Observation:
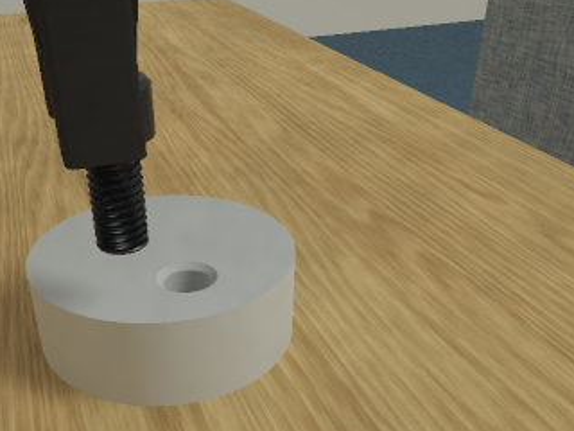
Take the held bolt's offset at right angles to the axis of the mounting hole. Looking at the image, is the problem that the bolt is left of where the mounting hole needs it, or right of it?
It's left of it.
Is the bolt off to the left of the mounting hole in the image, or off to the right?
It's off to the left.
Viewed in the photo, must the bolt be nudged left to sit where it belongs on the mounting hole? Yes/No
No
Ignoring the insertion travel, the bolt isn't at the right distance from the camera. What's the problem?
It's too close to the camera.
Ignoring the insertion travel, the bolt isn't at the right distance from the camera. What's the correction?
Move it farther from the camera.
